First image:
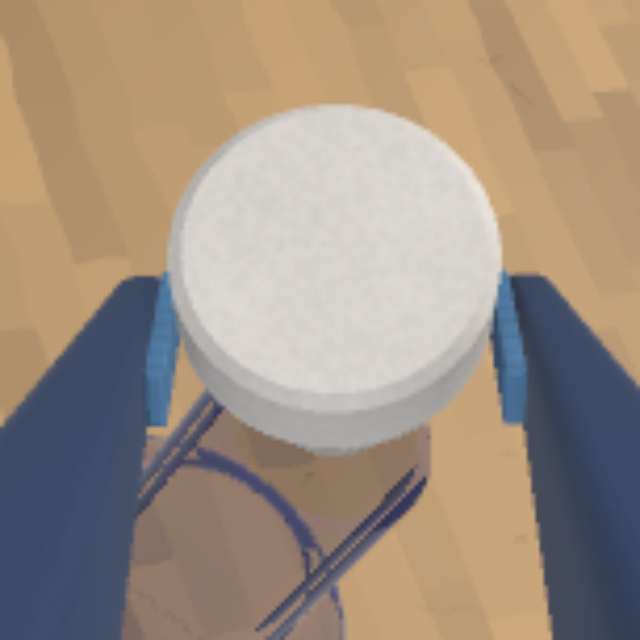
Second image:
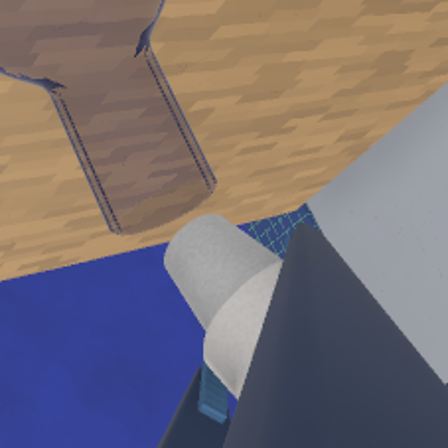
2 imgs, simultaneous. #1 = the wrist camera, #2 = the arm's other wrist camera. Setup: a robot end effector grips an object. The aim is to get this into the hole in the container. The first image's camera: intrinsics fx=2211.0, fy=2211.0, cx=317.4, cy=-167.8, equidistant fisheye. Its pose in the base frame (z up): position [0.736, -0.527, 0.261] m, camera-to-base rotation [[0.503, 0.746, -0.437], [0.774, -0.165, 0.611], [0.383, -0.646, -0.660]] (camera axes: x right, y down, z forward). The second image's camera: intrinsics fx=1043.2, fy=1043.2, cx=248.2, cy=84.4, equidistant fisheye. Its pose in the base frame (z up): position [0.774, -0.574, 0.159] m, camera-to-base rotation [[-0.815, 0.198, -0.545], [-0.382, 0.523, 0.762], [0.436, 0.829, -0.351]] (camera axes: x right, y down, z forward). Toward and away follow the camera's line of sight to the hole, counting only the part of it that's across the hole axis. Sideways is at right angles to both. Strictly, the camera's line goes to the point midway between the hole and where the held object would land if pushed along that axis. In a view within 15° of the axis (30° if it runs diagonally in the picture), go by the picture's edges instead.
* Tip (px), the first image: [335, 379]
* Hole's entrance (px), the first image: [325, 426]
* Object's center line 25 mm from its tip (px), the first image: [334, 265]
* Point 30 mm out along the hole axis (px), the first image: [481, 245]
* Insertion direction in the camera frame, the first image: [-0.38, 0.65, 0.66]
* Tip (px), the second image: [196, 245]
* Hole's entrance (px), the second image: [164, 207]
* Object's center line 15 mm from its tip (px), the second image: [250, 302]
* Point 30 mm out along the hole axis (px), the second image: [241, 366]
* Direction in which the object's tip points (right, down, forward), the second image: [-0.60, -0.52, 0.62]
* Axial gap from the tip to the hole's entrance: 8.8 mm
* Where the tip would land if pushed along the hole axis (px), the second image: [174, 199]
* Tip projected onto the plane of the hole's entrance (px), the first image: [294, 427]
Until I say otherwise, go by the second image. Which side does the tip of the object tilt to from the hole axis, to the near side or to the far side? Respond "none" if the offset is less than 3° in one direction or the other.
Far side
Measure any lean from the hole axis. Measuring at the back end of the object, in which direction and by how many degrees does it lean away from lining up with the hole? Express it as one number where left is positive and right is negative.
-14°
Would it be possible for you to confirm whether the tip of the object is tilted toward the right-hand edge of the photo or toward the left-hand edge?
It is tilted toward the left-hand edge.
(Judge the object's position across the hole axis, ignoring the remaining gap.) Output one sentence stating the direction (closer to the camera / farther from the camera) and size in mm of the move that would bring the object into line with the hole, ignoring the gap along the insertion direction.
Move it 2.0 mm farther from the camera.
